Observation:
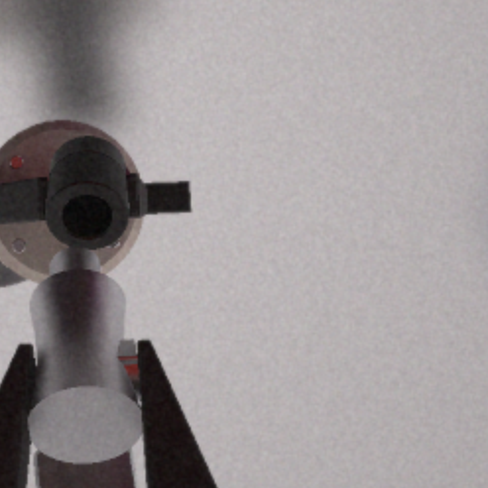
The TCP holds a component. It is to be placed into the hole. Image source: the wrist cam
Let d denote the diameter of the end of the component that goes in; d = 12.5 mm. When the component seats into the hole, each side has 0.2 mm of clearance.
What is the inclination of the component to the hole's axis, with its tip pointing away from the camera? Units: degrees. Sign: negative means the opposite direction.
-1.2
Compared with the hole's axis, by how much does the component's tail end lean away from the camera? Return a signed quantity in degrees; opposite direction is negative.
1.2
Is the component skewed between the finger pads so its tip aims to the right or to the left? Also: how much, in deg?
left, 3.8°
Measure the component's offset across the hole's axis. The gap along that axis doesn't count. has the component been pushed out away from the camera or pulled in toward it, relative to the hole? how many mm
pushed out away from the camera, 7.3 mm
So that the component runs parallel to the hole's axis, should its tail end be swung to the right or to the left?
left
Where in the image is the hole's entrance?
(87, 217)
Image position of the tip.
(75, 265)
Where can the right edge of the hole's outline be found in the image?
(112, 218)
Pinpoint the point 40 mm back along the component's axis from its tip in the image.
(83, 402)
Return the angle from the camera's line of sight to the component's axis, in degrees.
40.9°
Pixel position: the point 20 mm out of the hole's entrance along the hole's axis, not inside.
(86, 269)
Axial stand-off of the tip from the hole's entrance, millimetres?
10.0 mm
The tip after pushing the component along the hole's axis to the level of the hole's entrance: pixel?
(76, 240)
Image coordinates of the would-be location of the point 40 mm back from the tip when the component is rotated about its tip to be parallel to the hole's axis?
(69, 399)
